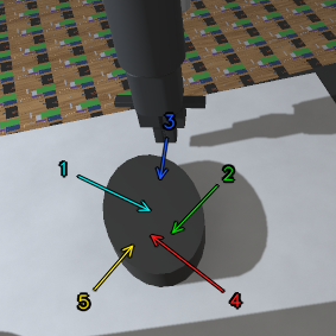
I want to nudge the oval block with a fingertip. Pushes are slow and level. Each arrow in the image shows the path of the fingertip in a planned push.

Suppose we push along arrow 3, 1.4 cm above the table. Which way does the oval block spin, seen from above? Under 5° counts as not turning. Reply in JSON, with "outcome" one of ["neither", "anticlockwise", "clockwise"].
{"outcome": "neither"}
